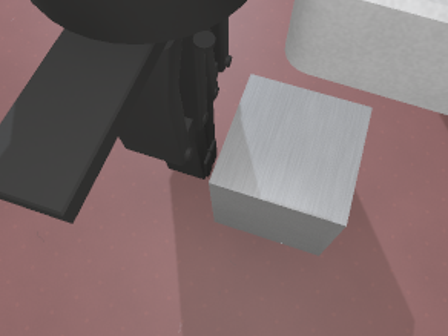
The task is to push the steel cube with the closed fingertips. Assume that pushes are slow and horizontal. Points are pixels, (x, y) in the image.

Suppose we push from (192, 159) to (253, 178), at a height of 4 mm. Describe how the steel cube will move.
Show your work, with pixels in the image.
In the image, it goes mostly right.
The center of mass is at (286, 169). Projected to the push's height, it's at (281, 186).
The push's line passes through the center of mass.
Pushing right, through the center of mass, slides it with almost no turn.
Answer: It slides along with almost no turn.
